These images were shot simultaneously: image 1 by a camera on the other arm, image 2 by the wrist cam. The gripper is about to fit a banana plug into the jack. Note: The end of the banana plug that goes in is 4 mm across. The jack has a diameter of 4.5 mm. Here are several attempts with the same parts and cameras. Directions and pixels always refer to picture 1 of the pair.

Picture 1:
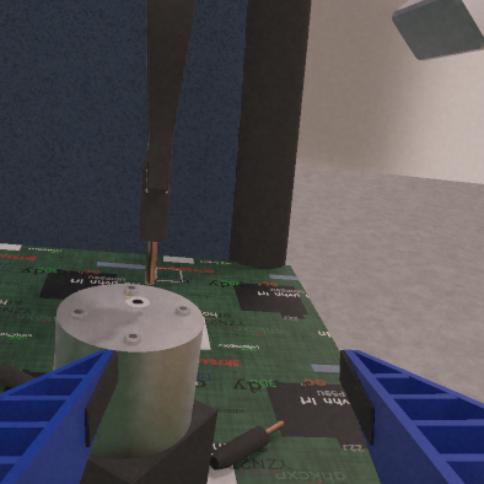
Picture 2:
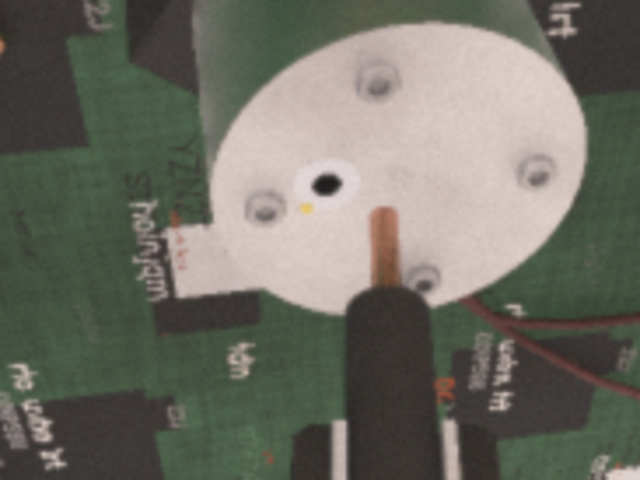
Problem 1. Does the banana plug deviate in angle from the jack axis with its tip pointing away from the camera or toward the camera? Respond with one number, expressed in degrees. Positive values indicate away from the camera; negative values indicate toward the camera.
-9
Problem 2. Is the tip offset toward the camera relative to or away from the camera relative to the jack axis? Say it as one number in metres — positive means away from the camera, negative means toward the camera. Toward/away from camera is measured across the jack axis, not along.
-0.0062
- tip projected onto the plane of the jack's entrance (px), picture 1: (146, 309)

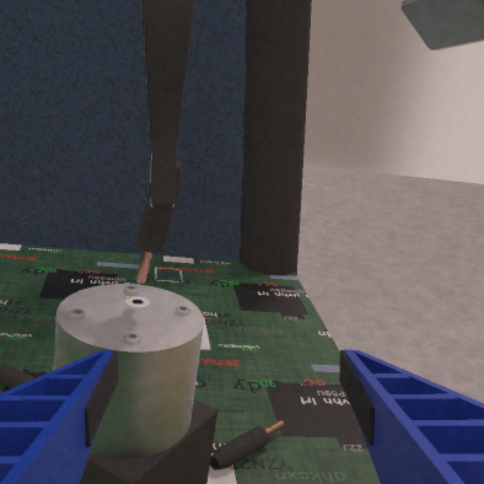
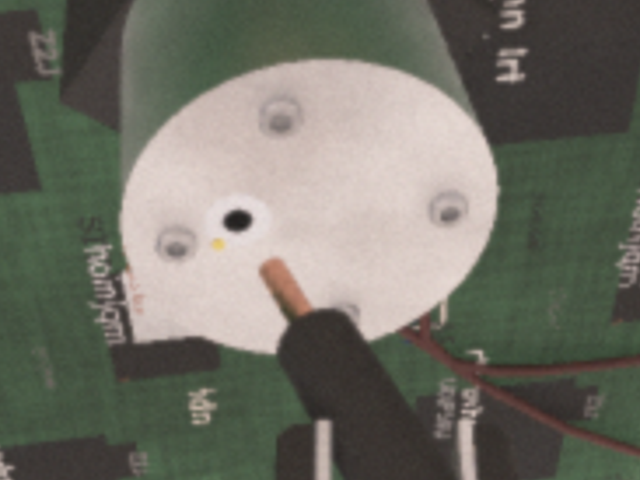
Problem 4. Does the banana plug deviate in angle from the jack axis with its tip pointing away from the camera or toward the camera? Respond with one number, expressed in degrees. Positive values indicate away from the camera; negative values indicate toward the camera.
13
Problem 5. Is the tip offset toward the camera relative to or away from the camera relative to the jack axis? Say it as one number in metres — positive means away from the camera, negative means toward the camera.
-0.0038
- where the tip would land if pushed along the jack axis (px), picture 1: (138, 306)

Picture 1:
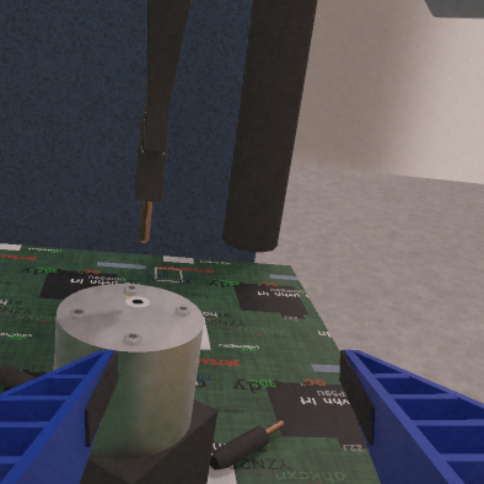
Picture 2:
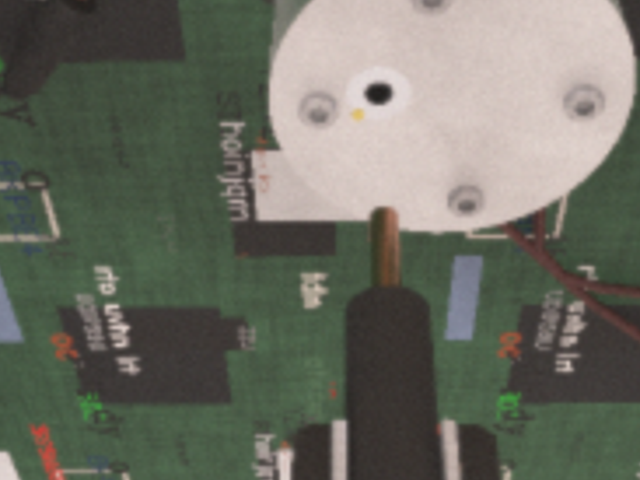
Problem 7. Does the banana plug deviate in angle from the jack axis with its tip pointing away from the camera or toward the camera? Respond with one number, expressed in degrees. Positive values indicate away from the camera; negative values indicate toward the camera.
0
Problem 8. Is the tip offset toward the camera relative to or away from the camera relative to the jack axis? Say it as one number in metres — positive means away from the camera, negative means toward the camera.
0.0000
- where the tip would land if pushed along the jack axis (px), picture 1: (137, 301)

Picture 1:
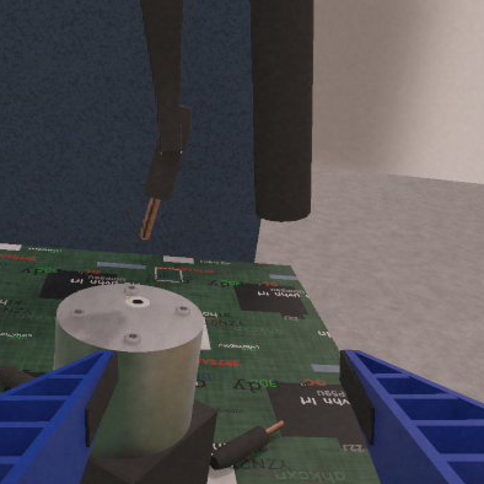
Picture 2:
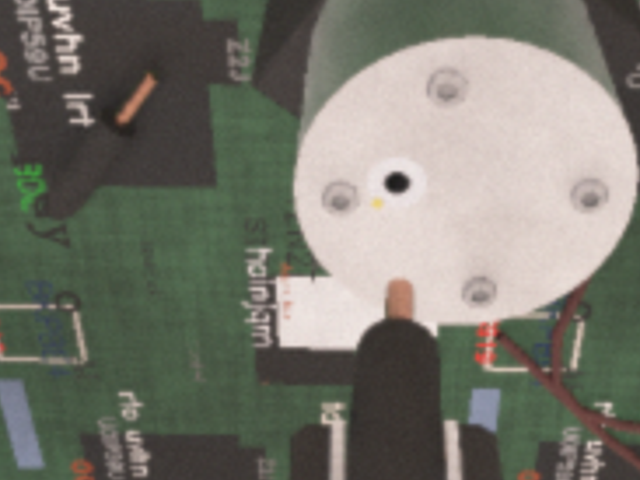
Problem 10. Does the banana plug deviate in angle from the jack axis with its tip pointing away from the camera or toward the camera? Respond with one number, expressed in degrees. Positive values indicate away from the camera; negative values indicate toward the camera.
-2
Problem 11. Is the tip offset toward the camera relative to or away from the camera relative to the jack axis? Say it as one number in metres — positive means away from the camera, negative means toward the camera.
-0.0001
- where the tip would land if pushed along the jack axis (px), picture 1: (137, 302)
